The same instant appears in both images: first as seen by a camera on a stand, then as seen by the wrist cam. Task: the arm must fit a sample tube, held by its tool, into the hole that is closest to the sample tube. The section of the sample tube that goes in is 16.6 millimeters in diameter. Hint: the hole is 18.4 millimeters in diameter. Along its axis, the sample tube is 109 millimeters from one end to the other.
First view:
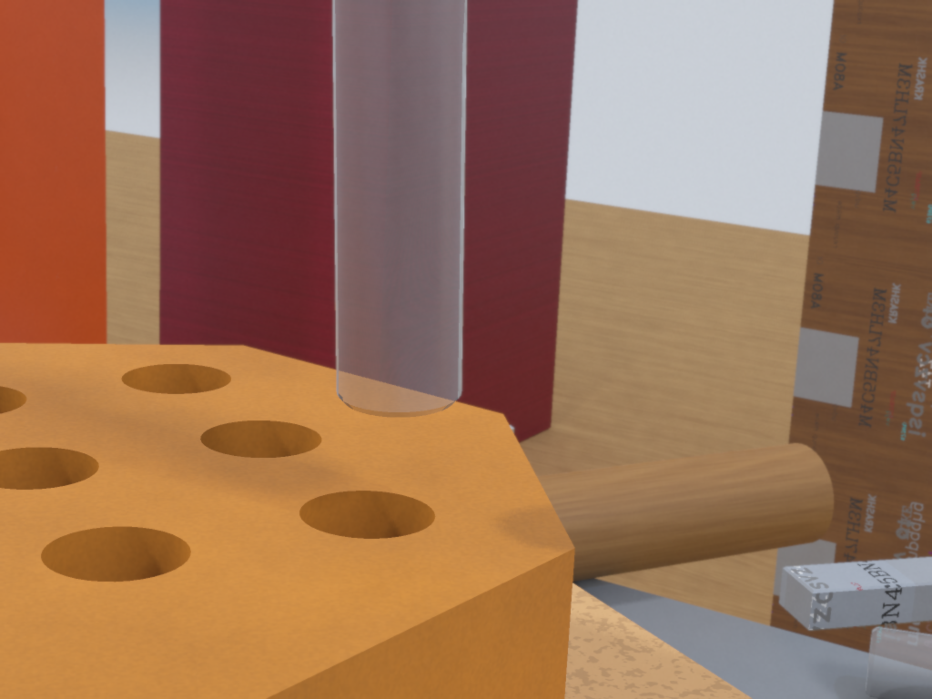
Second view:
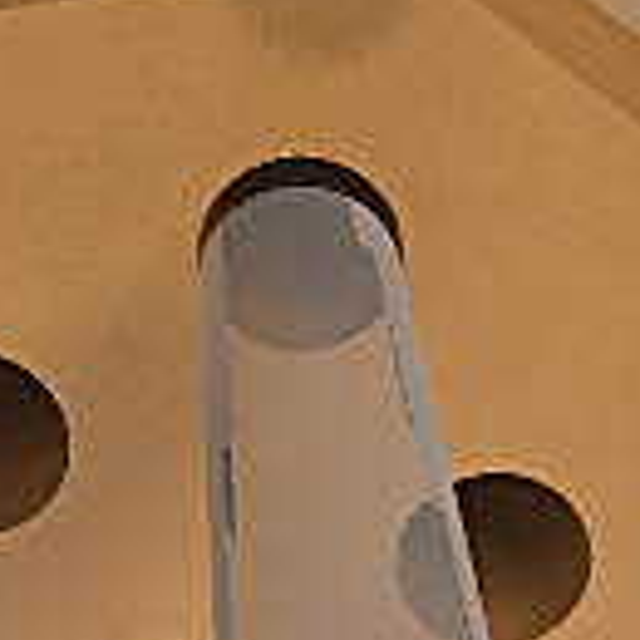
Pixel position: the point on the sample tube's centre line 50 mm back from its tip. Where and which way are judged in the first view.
(399, 16)

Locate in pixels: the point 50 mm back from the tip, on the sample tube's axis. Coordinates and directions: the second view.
(338, 558)

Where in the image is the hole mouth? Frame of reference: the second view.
(300, 255)

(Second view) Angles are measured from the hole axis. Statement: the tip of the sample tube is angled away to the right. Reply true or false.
false

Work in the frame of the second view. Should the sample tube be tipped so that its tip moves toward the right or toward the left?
Its tip should move toward the right.

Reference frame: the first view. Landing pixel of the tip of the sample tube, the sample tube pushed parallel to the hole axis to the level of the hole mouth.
(394, 515)

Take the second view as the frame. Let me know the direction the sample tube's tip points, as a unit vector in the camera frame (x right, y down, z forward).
[-0.12, -0.45, 0.88]

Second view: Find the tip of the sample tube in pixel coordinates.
(299, 277)

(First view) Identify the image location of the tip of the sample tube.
(399, 398)

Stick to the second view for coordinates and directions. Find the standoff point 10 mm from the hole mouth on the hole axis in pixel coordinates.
(299, 293)

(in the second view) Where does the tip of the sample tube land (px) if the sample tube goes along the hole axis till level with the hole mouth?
(299, 215)

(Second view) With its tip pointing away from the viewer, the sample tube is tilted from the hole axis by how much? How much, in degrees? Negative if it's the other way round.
-1.9

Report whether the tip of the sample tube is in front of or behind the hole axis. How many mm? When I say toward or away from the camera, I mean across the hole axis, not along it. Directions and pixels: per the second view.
in front, 3.6 mm

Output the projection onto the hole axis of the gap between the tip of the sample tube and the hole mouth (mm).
16.5 mm

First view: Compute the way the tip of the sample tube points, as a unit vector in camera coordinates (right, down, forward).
[-0.01, 0.95, 0.31]

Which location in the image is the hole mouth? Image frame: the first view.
(367, 513)
